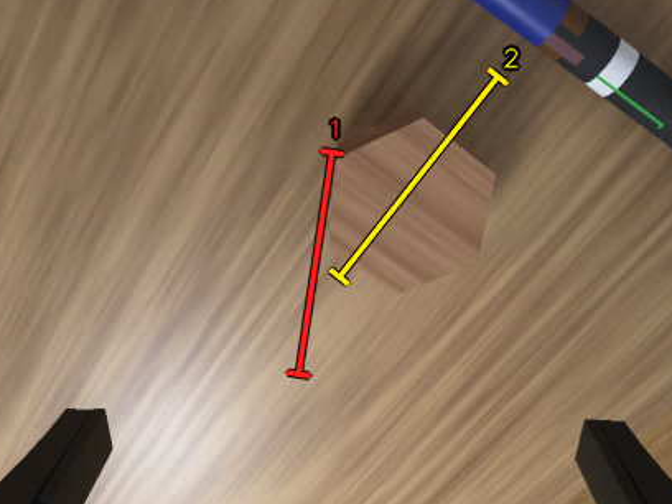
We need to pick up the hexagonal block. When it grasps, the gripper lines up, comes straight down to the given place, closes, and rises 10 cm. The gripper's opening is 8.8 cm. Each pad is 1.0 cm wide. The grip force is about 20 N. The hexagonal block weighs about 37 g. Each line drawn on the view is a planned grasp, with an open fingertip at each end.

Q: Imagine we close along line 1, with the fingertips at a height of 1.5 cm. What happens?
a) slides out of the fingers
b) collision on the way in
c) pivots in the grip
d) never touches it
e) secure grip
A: b
